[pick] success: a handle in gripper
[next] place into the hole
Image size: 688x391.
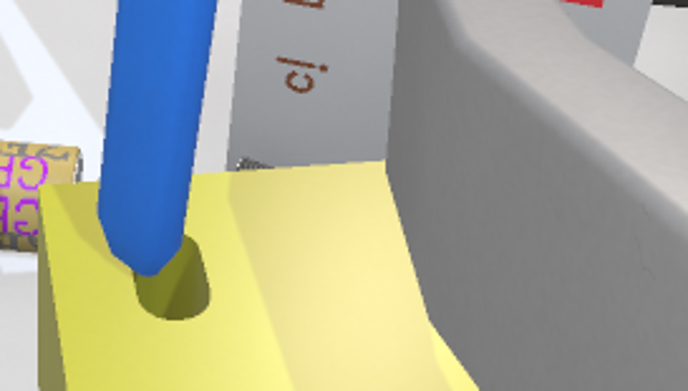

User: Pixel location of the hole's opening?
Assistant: (169, 273)

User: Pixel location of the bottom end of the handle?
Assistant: (135, 258)

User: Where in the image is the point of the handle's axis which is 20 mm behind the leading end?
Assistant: (156, 87)

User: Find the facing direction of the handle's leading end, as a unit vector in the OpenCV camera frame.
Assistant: [-0.10, 0.78, 0.61]

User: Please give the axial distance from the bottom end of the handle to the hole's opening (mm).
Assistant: 2 mm

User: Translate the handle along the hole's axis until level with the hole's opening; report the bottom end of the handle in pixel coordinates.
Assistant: (134, 273)

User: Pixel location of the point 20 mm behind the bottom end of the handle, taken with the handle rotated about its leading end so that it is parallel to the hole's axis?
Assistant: (143, 86)

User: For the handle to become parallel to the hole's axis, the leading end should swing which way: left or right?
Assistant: Right

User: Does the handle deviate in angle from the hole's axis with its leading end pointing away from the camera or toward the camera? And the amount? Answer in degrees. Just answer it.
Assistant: 0 degrees

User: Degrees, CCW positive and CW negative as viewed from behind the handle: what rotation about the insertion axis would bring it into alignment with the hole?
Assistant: -39°

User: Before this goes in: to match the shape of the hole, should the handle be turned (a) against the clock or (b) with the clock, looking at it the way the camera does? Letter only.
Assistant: b

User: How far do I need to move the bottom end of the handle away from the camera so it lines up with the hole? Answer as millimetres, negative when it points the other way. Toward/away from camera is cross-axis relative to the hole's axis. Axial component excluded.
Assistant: 0

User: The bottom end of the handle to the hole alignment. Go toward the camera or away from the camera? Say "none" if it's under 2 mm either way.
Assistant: none
